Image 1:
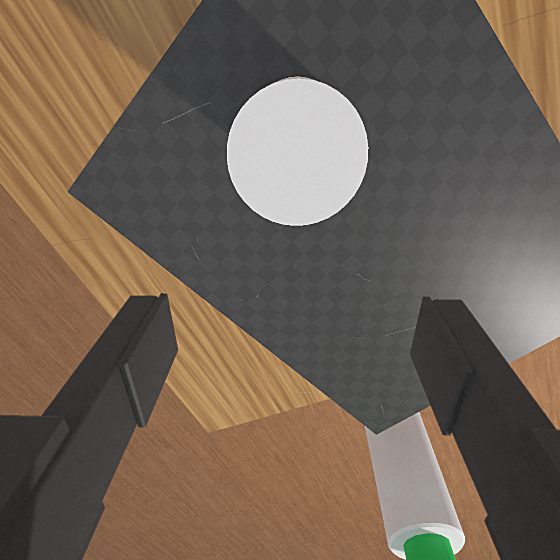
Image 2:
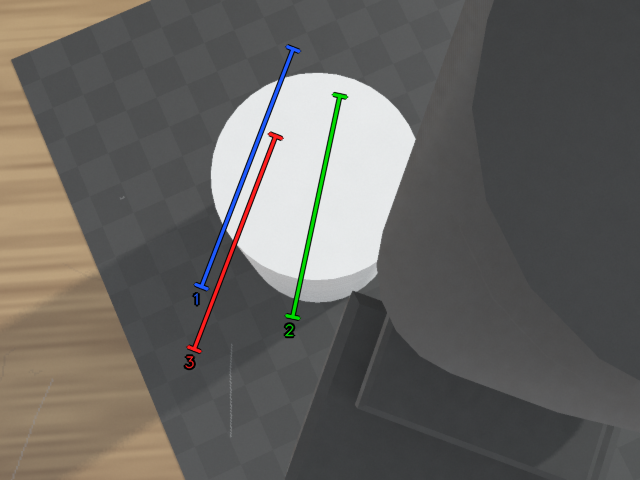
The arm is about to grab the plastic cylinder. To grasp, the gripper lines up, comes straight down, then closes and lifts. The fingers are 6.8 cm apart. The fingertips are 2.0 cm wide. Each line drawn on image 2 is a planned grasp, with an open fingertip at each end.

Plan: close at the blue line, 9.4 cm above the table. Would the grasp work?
No
